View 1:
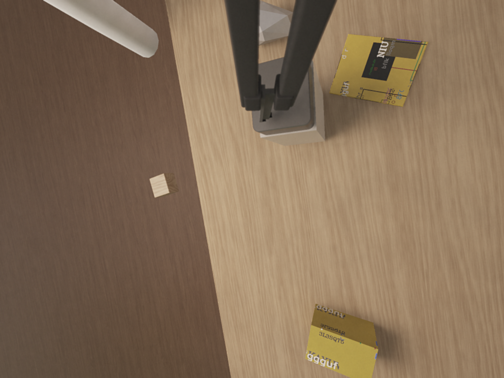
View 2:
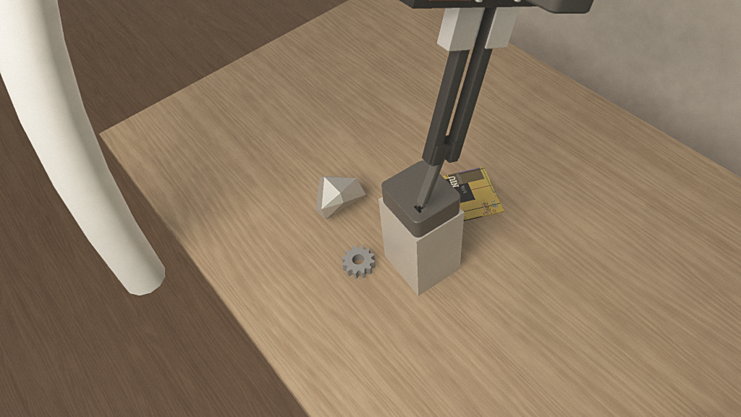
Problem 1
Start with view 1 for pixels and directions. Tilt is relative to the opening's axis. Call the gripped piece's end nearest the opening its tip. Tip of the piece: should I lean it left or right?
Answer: Right.
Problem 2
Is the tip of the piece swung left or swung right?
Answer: It's swung left.
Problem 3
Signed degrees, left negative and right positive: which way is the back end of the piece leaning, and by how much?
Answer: +21°
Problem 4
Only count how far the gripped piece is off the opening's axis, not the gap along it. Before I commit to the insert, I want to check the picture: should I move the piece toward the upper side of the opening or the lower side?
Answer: Move it toward the upper side in the picture.
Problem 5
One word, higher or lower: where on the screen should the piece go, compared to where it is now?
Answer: higher
